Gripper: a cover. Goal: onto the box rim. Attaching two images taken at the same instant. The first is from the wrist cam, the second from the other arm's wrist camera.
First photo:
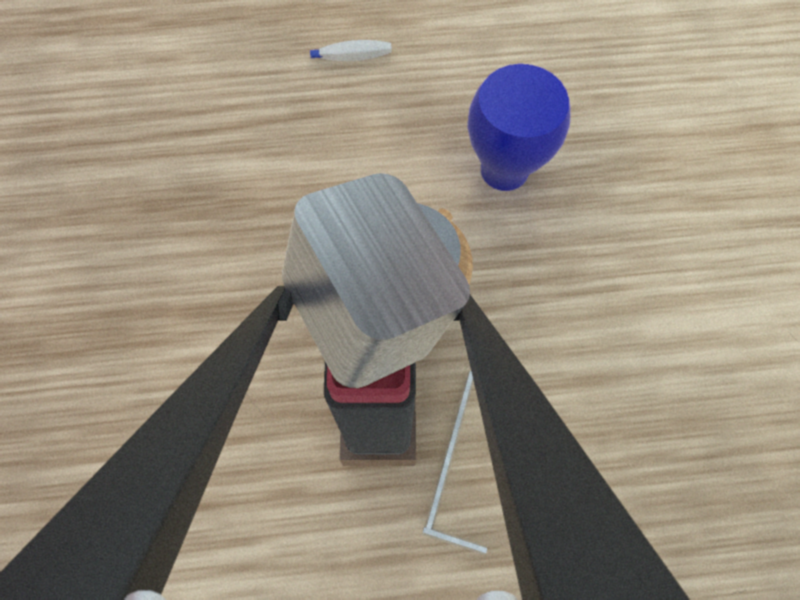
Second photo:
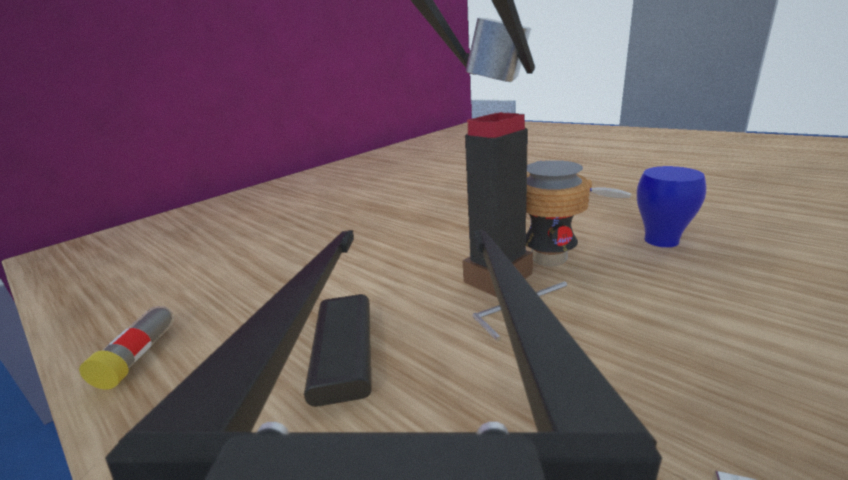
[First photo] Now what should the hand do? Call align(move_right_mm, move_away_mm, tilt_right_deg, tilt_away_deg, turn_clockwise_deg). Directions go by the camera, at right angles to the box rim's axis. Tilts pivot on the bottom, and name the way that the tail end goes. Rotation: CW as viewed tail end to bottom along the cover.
align(2.3, -0.1, -16, -5, 30)
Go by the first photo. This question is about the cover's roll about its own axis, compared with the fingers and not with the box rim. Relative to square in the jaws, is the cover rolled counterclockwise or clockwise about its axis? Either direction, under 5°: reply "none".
counterclockwise
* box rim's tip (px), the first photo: [369, 339]
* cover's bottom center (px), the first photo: [357, 308]
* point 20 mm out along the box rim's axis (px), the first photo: [366, 317]
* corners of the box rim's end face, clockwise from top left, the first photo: [330, 286], [409, 286], [410, 395], [326, 395]
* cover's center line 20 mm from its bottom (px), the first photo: [372, 273]
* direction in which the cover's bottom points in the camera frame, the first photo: [-0.25, 0.47, 0.85]
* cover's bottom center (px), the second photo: [492, 74]
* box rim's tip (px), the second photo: [496, 116]
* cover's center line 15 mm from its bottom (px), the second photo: [498, 50]
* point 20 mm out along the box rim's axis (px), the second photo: [495, 86]
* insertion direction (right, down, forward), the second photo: [0.08, 0.90, 0.42]
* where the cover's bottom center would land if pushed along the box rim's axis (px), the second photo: [493, 116]
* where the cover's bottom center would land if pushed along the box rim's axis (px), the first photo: [362, 339]
